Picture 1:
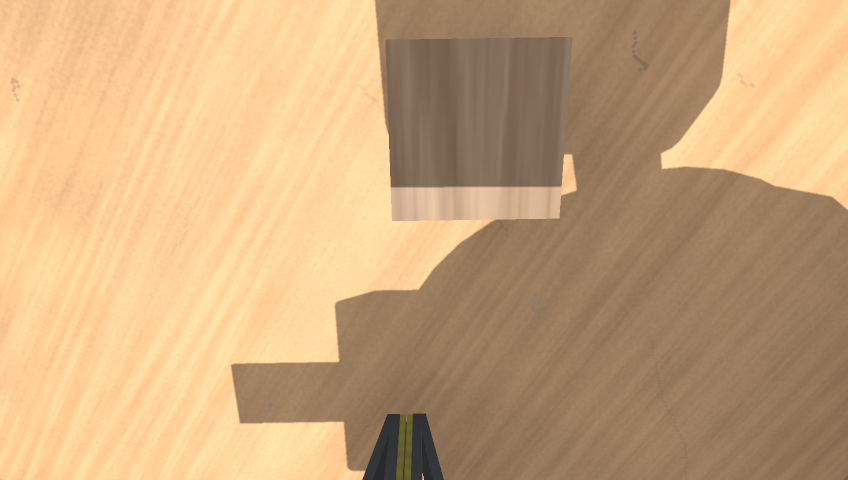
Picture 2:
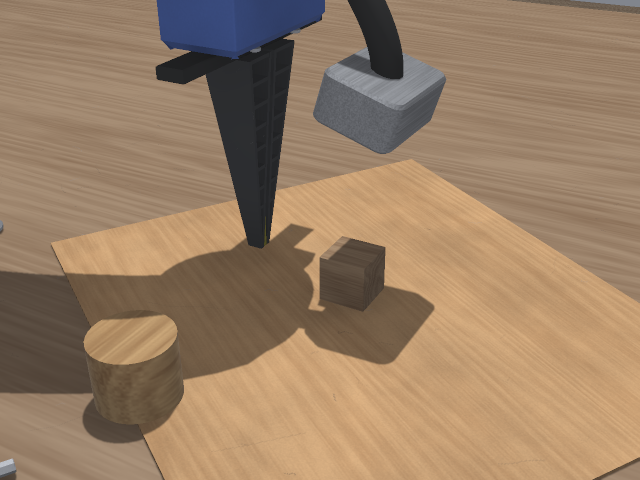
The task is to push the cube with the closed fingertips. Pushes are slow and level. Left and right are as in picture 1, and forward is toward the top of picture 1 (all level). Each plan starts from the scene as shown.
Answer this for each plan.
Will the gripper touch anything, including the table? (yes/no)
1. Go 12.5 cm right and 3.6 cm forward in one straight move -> yes
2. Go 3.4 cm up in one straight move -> no
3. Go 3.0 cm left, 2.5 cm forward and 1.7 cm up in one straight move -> no
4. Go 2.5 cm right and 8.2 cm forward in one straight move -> yes
